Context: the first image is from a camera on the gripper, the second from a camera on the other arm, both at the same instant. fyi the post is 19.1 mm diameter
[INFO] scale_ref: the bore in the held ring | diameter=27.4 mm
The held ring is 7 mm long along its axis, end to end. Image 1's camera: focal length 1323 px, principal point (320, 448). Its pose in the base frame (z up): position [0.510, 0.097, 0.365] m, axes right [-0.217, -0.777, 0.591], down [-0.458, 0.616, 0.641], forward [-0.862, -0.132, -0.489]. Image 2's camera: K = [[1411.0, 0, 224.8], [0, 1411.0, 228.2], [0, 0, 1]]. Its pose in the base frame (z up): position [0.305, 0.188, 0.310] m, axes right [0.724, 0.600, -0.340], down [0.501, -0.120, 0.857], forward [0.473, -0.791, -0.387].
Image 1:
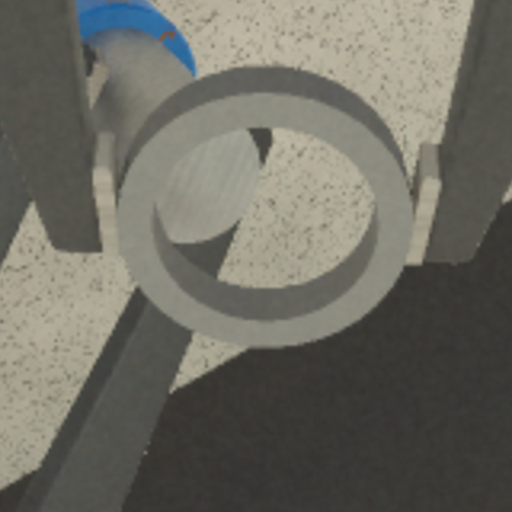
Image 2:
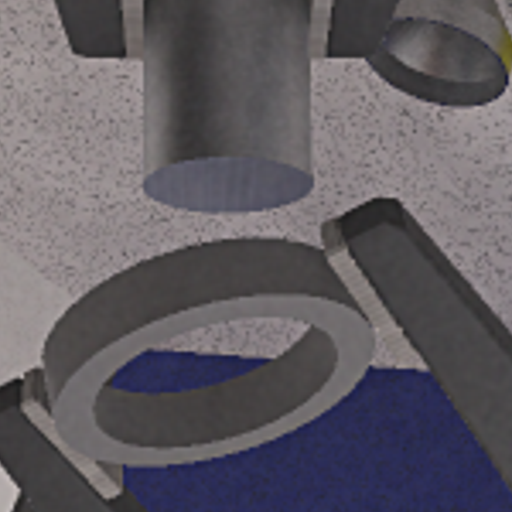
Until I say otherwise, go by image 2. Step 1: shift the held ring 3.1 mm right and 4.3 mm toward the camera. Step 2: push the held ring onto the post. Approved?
Not yet. Tilt the held ring's rear end 14 degrees left and 16 degrees away from the camera, pivoting on its leading end. Then make that move, and push it straight on.
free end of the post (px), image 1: (193, 177)
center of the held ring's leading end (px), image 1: (265, 198)
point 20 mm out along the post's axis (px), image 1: (242, 236)
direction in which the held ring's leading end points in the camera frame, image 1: [-0.04, -0.67, 0.74]
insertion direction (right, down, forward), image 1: [-0.37, -0.52, 0.77]
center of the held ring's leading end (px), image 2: (200, 330)
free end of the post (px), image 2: (227, 186)
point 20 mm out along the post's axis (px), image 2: (229, 362)
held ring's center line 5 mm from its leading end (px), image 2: (211, 369)
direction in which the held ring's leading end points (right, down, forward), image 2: [-0.25, -0.80, 0.54]
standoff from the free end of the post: 15.4 mm
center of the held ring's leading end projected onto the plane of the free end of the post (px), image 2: (200, 199)
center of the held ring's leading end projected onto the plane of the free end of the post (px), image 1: (226, 155)
